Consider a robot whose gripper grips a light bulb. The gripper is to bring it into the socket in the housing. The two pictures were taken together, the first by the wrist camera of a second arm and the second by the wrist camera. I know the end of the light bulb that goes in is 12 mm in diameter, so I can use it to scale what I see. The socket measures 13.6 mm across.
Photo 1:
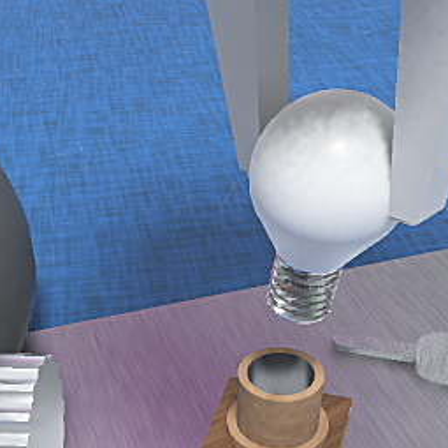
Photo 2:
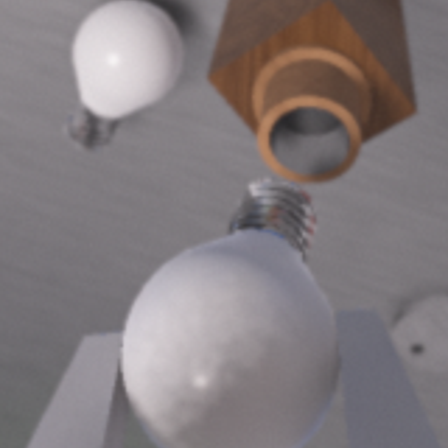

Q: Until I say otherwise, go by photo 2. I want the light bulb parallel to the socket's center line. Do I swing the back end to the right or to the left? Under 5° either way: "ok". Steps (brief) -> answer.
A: Leading end at [279, 209]
30 mm back along its center line: [225, 370]
If it were straight, that would be at [263, 369]
The difference has a component of 37.7 px to the left
At about 8.55 px/mm, that's 37.7 / 8.55 = 4.4 mm
Its back end leans asin(4.4 / 30) = 8° that way, so its leading end points to the right
So: right
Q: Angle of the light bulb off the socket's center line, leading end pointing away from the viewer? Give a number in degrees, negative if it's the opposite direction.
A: -2
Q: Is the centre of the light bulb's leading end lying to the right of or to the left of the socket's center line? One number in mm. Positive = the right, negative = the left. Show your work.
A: Leading end at [279, 209], socket at [309, 141]
Gap along the axis ≈ 19.4 mm
Pushed straight in, it lands at [286, 136]
Its miss has a component of 22.6 px to the left
Scale that way ≈ 6.05 px/mm
Offset = 22.6 / 6.05 = 3.7 mm
So: -3.7
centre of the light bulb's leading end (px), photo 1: [297, 303]
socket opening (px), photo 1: [280, 373]
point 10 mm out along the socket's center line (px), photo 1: [283, 333]
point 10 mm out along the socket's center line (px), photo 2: [306, 176]
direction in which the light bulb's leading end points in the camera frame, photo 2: [0.24, -0.43, 0.87]
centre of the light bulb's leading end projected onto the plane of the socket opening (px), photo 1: [290, 384]
